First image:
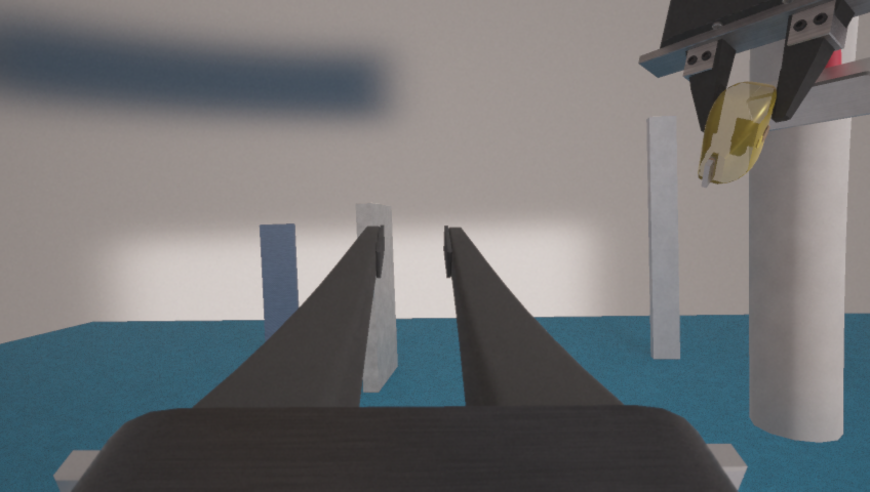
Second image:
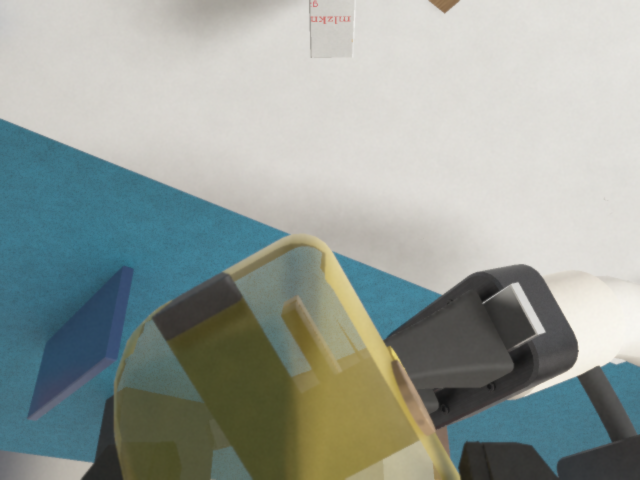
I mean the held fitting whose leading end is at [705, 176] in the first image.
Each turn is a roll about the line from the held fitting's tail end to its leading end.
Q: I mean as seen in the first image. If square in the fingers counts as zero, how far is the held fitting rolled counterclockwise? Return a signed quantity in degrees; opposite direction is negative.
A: -29

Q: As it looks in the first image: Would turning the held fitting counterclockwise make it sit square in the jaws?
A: Yes

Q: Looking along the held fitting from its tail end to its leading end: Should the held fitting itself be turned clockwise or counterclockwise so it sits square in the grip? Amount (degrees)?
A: Clockwise, 29°

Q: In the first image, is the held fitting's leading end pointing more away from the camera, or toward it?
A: Toward
